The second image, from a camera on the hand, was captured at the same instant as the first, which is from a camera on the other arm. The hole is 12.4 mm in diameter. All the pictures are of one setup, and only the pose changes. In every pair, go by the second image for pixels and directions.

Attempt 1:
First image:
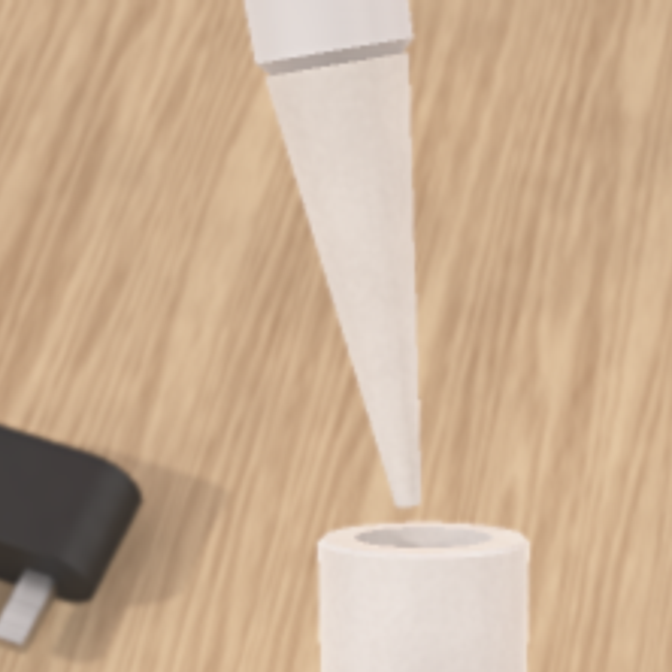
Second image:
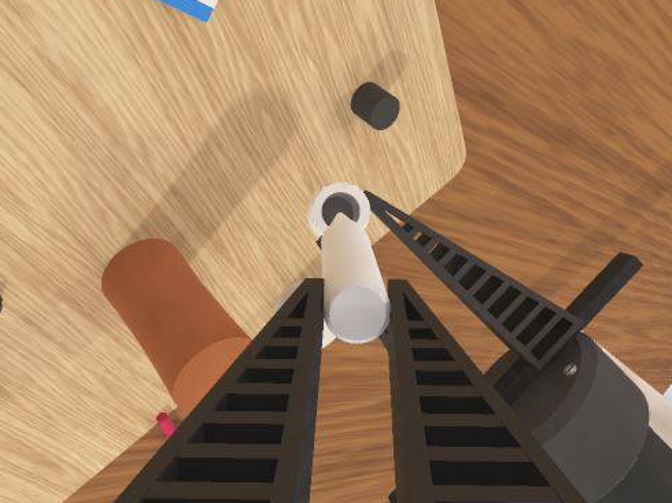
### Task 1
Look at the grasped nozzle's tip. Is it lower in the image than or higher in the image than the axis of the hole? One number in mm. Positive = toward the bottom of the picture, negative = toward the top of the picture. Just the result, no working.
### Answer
1
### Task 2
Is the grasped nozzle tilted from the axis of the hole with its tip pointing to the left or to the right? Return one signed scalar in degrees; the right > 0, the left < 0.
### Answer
0.4
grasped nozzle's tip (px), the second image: x=340, y=215
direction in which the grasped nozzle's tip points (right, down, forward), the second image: [-0.06, -0.26, 0.96]
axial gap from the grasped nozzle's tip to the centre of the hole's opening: 3 mm

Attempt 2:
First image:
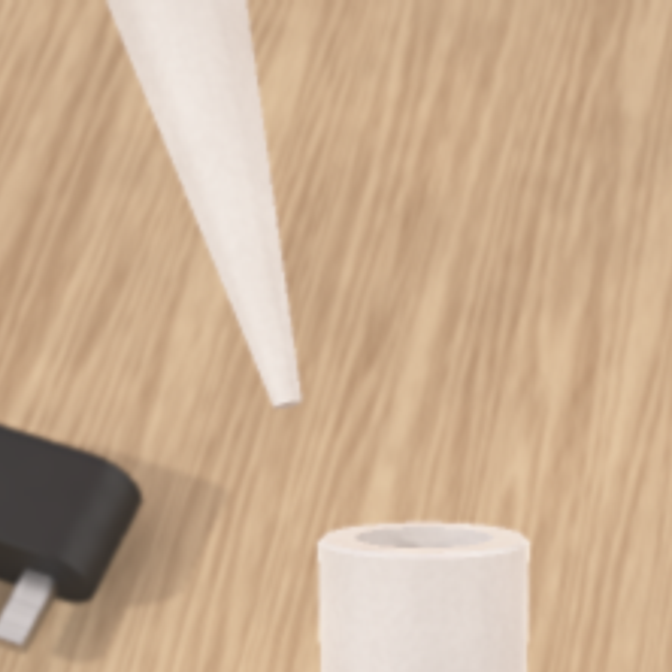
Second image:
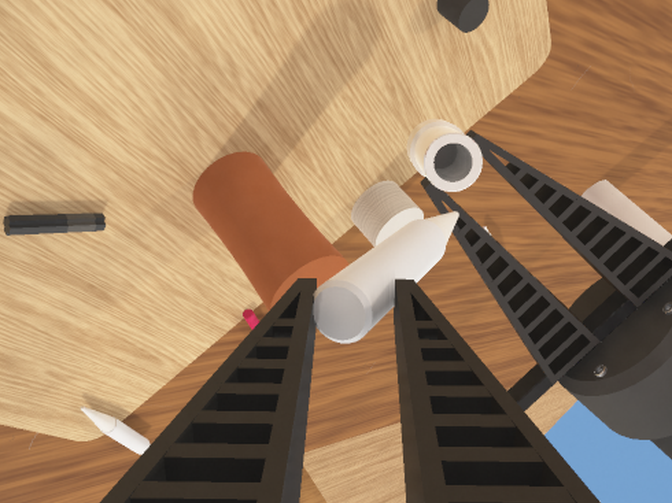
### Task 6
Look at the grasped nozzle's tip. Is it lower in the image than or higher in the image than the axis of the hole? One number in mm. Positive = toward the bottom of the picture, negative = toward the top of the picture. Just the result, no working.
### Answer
15
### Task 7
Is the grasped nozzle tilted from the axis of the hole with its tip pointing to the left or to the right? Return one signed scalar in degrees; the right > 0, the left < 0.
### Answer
20.7
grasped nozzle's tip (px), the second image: x=455, y=215
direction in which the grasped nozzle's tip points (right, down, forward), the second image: [0.36, -0.26, 0.90]
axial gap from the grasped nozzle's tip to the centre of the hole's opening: 12 mm

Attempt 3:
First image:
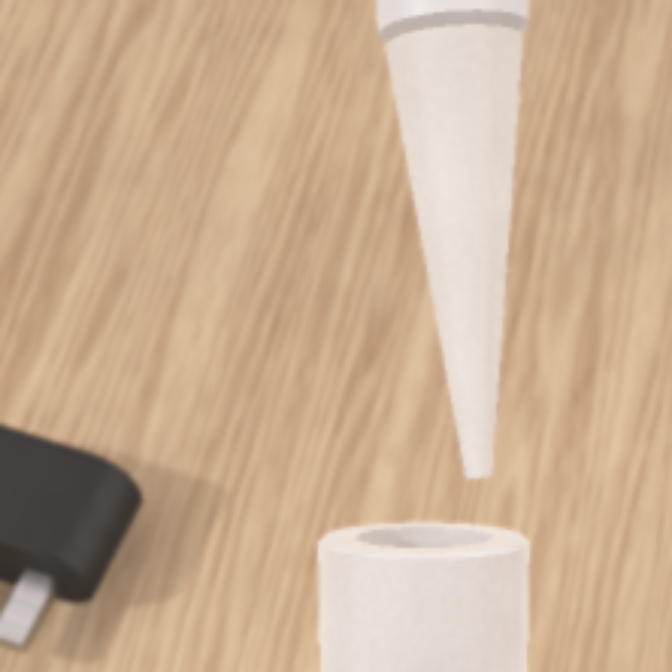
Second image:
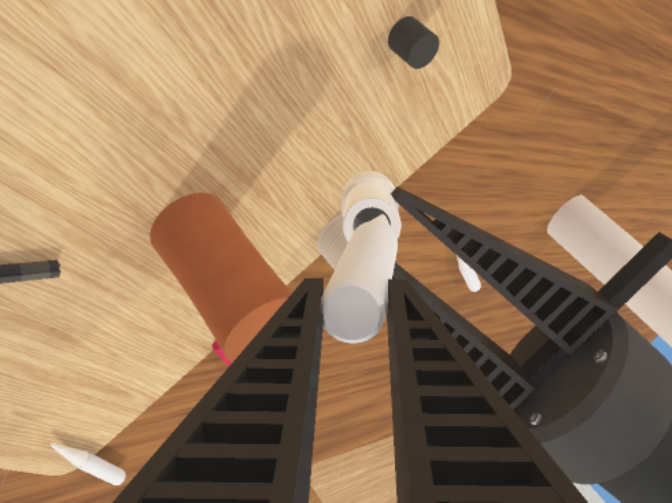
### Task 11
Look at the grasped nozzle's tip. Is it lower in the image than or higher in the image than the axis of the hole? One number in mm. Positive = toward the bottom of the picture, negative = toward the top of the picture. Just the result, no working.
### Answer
-4
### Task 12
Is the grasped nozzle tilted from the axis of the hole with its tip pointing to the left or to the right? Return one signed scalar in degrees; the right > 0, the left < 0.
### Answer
5.4
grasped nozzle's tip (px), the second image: x=382, y=218
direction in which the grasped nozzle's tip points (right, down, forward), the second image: [0.10, -0.25, 0.96]
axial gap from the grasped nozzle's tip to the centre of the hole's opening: 5 mm

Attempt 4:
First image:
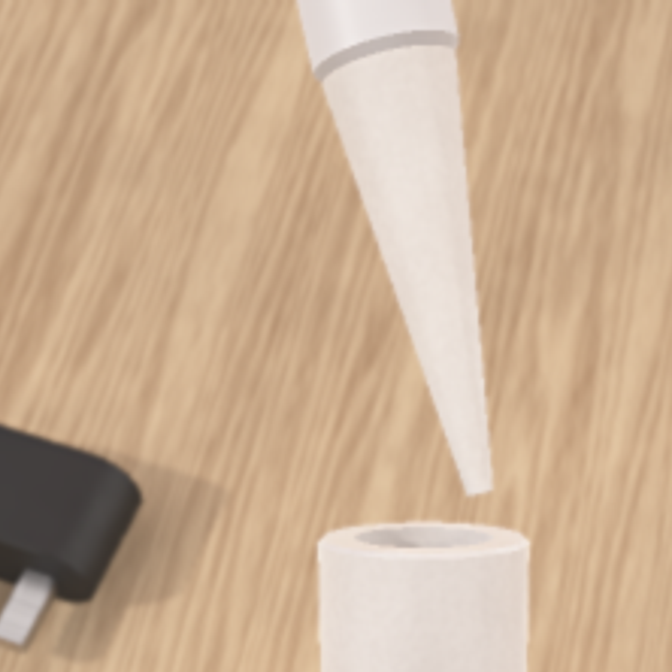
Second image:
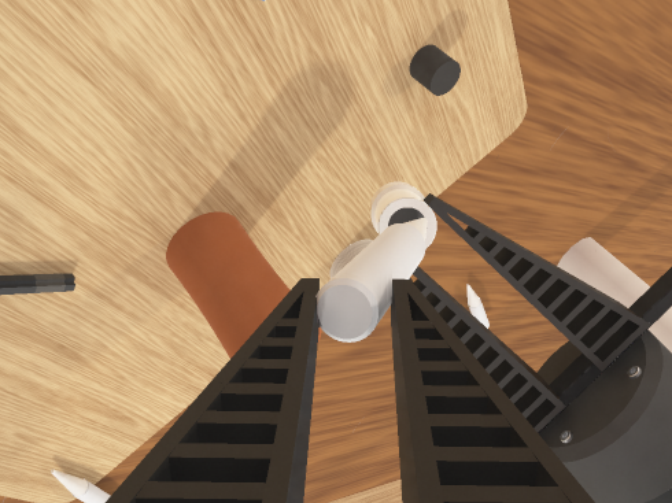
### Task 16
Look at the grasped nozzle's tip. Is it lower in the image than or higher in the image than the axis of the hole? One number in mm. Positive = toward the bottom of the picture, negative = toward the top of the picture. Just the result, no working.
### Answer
-2
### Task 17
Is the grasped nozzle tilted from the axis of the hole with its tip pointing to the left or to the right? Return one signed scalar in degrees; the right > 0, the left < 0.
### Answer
14.2
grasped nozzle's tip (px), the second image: x=423, y=221
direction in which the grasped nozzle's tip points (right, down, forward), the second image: [0.25, -0.24, 0.94]
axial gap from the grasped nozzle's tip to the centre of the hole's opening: 4 mm

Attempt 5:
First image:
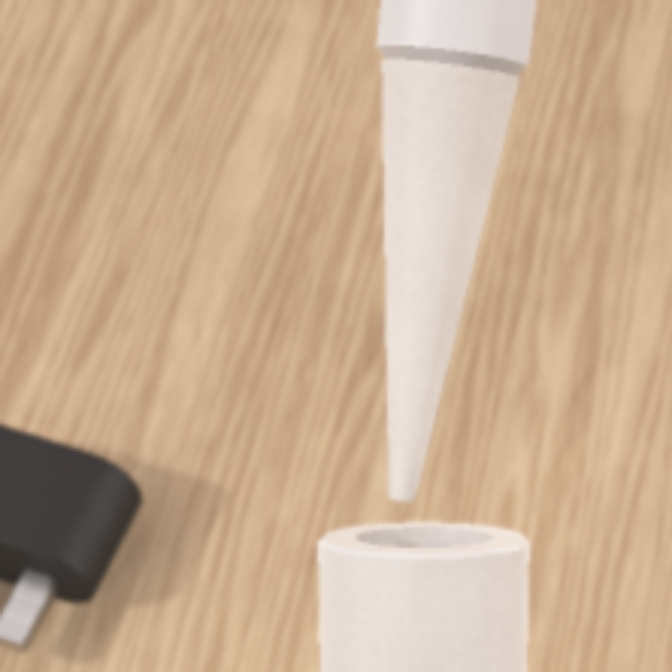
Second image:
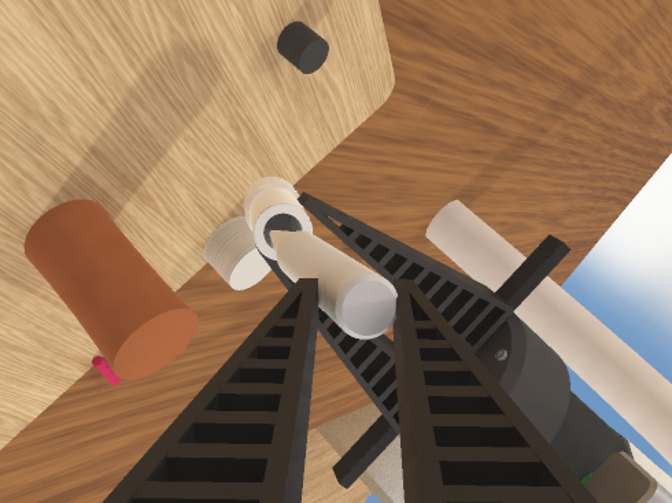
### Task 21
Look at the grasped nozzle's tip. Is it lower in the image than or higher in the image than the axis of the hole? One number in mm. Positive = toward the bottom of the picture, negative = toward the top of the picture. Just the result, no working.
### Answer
0
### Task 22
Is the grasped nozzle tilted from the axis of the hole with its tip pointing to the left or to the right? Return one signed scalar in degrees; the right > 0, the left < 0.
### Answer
-7.2
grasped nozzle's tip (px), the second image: x=273, y=233
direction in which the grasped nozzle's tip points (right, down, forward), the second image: [-0.30, -0.19, 0.93]
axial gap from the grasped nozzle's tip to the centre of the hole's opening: 3 mm

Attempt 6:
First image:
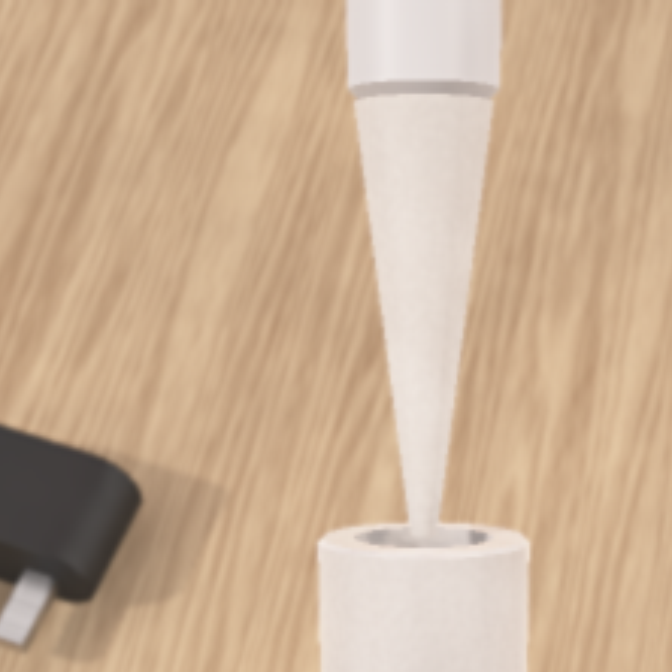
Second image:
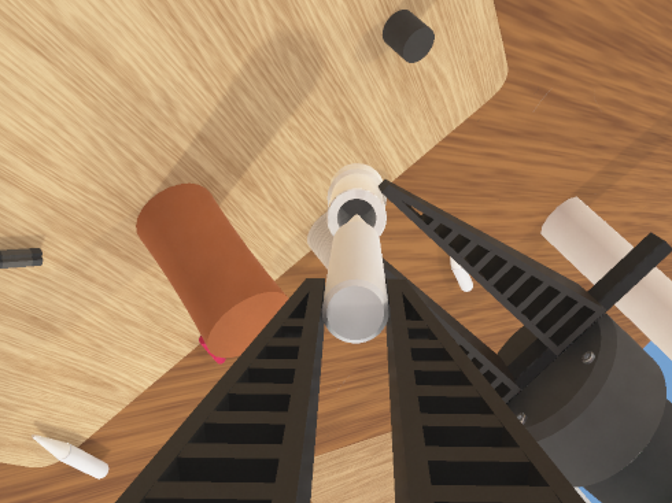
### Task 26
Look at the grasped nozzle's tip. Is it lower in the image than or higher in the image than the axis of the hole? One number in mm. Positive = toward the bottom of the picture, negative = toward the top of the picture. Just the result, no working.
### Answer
0
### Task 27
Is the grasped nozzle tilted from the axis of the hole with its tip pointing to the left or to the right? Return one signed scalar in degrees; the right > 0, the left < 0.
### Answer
0.0
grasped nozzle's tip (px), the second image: x=356, y=218
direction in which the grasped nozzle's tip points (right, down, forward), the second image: [0.00, -0.25, 0.97]
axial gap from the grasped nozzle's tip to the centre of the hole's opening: 0 mm
